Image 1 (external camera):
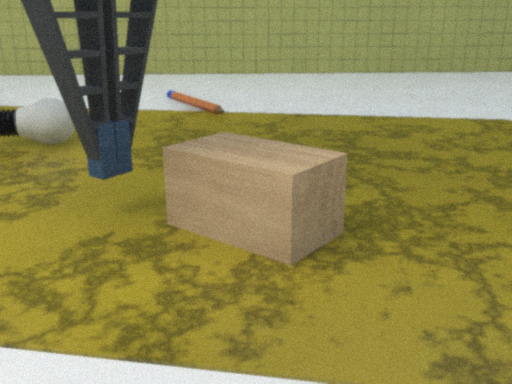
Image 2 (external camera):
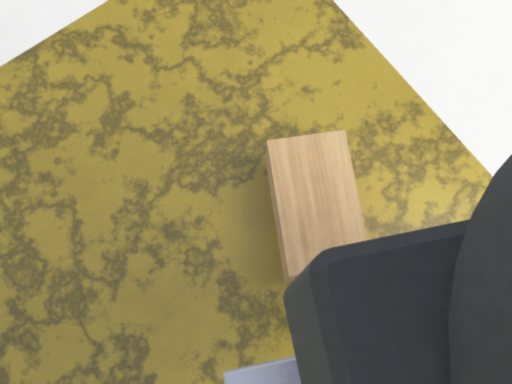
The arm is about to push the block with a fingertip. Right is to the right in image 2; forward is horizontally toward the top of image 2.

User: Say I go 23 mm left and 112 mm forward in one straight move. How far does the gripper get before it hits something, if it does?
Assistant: About 24 mm
